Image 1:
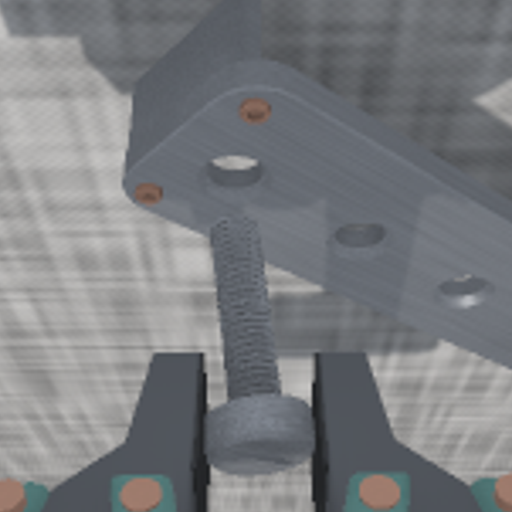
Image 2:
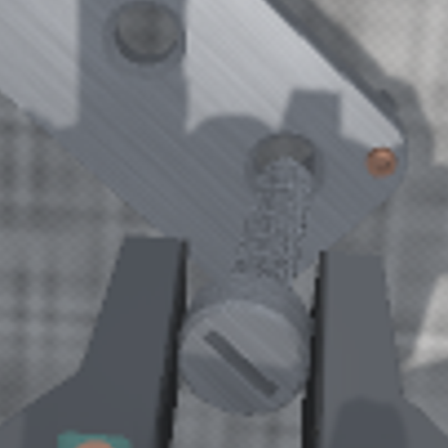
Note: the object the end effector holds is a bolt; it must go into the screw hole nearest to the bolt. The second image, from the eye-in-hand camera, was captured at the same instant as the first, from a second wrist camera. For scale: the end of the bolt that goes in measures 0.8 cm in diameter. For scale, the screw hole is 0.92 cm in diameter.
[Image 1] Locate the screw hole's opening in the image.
(234, 180)
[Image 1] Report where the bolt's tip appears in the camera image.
(234, 228)
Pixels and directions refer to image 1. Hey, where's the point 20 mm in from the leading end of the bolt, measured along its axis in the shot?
(247, 339)
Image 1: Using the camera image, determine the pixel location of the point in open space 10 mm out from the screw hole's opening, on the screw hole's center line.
(233, 232)
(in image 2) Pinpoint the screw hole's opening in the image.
(285, 170)
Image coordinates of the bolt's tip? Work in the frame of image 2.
(286, 182)
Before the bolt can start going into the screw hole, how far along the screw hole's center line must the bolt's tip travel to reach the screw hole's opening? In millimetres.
7.7 mm
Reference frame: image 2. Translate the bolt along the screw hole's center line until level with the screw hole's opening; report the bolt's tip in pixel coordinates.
(286, 156)
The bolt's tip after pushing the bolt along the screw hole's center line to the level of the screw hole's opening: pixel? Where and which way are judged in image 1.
(234, 188)
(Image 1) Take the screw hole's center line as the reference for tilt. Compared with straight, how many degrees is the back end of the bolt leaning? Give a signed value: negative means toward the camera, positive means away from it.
-2°
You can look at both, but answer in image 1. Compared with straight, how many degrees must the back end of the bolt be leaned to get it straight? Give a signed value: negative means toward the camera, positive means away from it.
+2°
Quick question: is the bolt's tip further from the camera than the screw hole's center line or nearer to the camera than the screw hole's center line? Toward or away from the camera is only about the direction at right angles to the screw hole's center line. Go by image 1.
further
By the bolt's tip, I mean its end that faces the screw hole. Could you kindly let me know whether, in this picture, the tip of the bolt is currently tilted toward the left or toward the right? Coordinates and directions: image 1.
The tip is tilted toward the left.
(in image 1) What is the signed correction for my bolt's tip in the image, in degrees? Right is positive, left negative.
7°
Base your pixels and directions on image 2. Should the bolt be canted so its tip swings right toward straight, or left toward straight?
Left
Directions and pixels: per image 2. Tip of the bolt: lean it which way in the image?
Left
